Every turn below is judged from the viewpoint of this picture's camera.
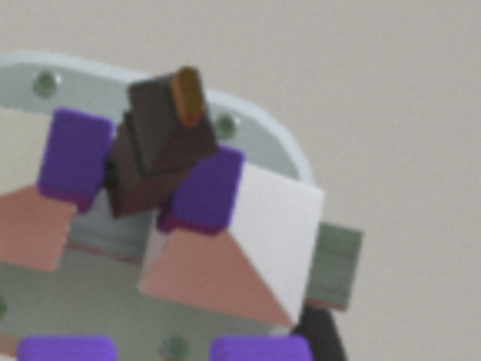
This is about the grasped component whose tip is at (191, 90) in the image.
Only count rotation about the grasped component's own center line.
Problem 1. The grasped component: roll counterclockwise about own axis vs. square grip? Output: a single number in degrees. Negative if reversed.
27.0

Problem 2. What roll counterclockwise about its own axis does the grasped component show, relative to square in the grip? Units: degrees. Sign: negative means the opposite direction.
27.0
